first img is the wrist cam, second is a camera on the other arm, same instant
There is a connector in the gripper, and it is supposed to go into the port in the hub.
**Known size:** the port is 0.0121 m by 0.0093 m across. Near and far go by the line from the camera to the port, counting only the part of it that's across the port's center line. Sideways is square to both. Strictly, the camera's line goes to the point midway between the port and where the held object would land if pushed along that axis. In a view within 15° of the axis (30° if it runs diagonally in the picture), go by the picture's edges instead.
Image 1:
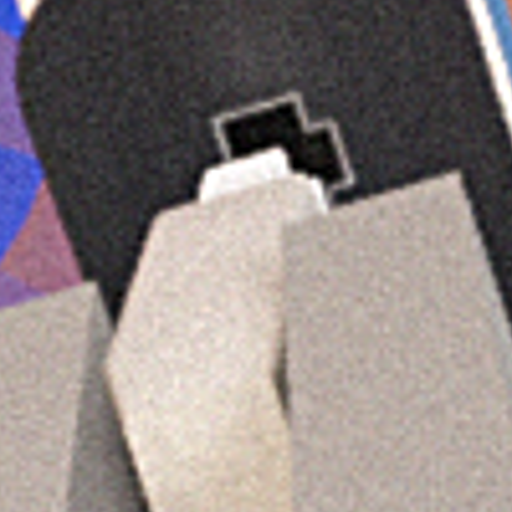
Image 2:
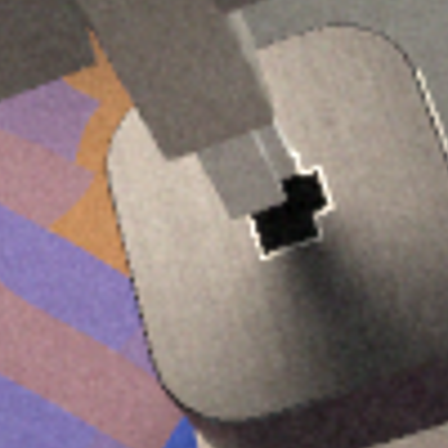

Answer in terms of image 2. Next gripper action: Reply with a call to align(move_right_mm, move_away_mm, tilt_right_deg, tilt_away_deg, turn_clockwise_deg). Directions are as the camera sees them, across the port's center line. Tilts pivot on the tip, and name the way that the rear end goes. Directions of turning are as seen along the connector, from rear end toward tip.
align(1.3, 0.3, -1, -7, 0)
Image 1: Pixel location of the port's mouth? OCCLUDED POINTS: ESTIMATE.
(277, 171)
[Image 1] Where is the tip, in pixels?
(265, 223)
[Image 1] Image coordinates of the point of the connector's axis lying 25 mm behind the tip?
(249, 315)
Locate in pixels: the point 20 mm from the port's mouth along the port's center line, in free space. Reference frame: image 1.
(276, 262)
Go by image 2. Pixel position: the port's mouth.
(278, 204)
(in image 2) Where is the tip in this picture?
(248, 174)
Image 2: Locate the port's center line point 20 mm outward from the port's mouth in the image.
(234, 124)
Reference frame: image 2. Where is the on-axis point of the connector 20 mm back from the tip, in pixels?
(195, 71)
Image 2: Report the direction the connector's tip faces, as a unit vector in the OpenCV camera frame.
[0.41, 0.56, 0.72]
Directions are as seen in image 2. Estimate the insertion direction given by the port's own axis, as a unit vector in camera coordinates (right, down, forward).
[0.39, 0.46, 0.79]
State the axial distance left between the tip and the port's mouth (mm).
9.7
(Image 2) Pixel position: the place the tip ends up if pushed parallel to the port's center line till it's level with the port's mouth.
(270, 211)
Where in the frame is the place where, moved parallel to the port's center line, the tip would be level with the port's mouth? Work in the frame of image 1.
(266, 180)
